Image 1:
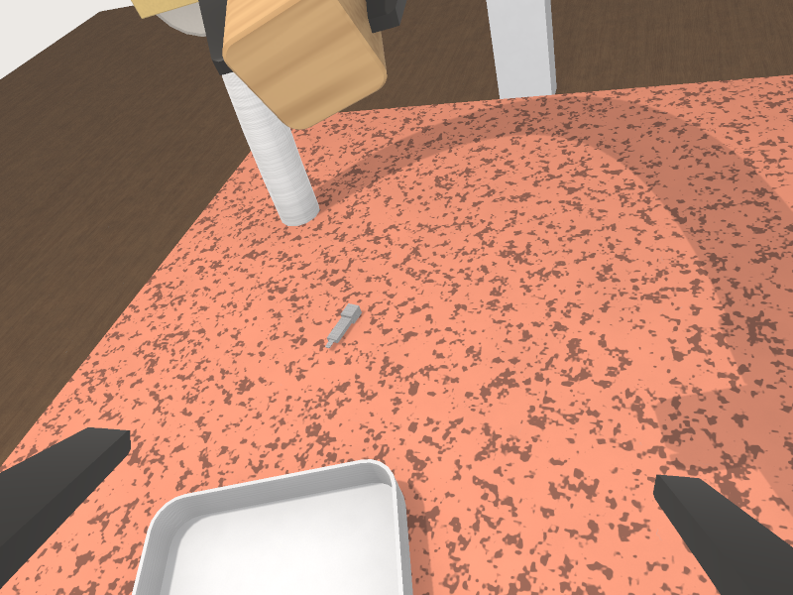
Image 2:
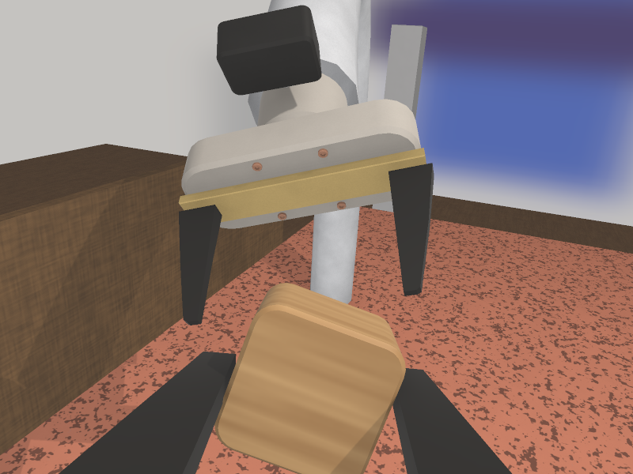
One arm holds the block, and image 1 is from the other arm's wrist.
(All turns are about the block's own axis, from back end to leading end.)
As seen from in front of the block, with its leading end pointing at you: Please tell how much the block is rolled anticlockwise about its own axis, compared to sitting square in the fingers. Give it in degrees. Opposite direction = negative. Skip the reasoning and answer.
16
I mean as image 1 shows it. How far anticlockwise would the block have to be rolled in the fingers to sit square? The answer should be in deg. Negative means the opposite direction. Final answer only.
-16
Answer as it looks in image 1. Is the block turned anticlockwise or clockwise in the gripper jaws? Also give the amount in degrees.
anticlockwise, 16°
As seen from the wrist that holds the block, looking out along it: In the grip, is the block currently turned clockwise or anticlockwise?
clockwise
